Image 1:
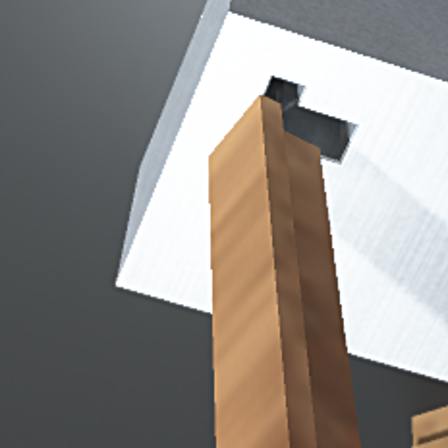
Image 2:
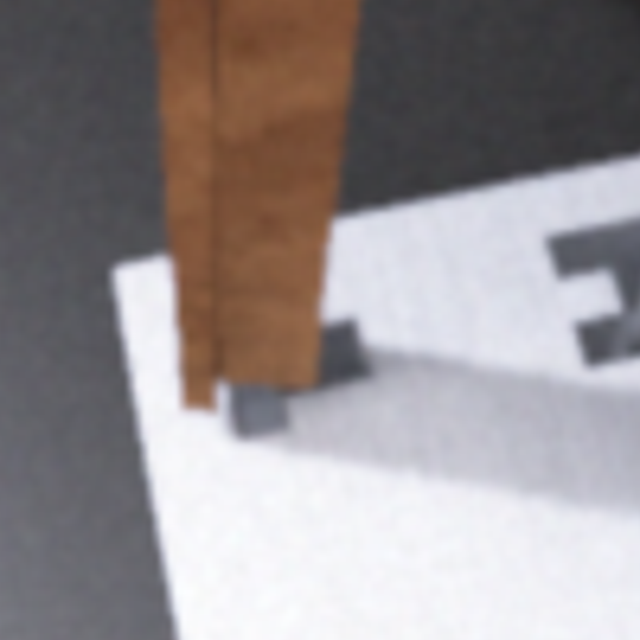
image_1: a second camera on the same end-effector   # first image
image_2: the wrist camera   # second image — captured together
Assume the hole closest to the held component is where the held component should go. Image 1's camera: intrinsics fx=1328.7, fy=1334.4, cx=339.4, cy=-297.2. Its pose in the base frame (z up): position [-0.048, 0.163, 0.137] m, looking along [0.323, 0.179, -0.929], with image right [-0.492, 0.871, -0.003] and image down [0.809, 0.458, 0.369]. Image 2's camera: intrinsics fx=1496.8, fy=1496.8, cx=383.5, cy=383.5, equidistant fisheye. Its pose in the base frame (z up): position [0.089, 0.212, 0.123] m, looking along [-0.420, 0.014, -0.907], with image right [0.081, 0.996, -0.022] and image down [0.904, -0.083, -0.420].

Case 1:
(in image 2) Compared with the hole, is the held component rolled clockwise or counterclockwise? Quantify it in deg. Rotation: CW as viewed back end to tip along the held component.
Clockwise, 15°
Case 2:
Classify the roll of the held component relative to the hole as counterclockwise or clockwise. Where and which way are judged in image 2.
Clockwise
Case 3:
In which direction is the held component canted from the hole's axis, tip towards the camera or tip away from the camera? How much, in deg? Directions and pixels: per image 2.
Towards, 1°
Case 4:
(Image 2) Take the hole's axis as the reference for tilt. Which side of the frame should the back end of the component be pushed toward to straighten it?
Left
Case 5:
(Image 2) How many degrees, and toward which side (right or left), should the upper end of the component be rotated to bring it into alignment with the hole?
7° to the left
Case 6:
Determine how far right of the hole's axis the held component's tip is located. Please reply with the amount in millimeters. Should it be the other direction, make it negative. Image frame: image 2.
-3.2
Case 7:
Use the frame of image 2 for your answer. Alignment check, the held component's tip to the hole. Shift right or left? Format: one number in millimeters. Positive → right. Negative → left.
3.2
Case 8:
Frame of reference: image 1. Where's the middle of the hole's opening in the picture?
[302, 129]
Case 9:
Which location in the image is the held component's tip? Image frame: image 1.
[271, 143]
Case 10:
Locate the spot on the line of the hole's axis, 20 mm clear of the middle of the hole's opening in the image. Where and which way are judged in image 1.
[296, 270]
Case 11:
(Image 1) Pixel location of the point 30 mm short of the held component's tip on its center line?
[293, 388]
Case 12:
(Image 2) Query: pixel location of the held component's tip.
[251, 358]
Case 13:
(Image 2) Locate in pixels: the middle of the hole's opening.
[295, 360]
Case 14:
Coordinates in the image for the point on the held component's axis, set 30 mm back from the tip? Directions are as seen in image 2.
[259, 114]
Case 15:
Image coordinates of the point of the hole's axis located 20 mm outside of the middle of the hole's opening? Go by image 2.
[272, 226]
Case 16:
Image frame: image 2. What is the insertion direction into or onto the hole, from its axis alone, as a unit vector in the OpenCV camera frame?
[0.02, 0.42, 0.91]
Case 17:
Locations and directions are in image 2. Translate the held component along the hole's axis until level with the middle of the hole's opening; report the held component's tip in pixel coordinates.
[255, 375]
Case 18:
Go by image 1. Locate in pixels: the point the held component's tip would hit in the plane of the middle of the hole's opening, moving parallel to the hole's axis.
[272, 124]
